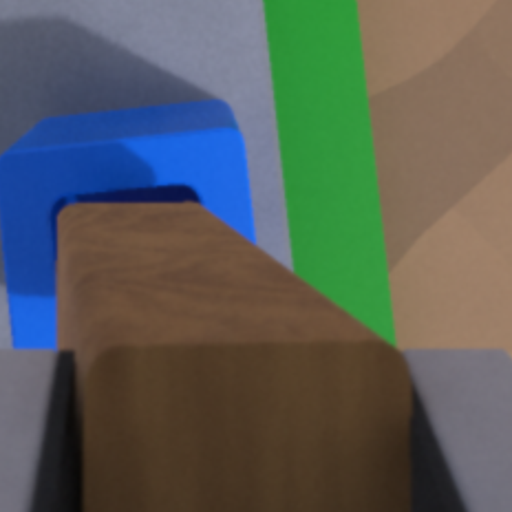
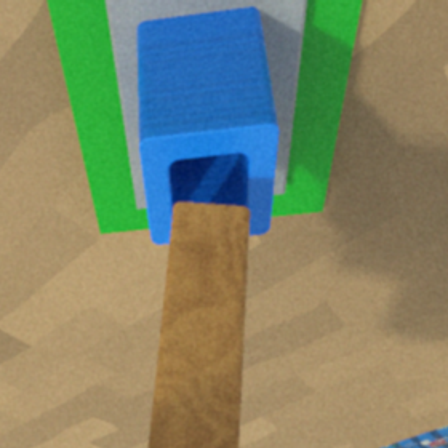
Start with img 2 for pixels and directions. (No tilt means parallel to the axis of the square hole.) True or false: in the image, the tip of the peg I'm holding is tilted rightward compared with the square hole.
True
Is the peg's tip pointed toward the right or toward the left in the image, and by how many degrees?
Toward the right, 7°
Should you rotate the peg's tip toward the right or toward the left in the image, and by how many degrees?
Toward the left, 7°
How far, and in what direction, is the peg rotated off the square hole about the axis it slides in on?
6 degrees clockwise
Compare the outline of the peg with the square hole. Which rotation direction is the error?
Clockwise
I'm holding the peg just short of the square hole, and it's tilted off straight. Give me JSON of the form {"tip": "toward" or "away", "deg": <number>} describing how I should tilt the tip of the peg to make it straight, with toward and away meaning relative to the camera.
{"tip": "away", "deg": 3}
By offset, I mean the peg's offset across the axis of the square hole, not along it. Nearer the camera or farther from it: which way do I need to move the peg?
Nearer the camera.
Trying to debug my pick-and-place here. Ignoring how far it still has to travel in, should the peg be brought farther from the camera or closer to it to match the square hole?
Closer
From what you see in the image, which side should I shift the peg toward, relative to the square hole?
The right
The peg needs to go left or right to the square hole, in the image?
Right
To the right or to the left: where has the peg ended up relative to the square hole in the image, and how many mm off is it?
To the left, 0.9 mm
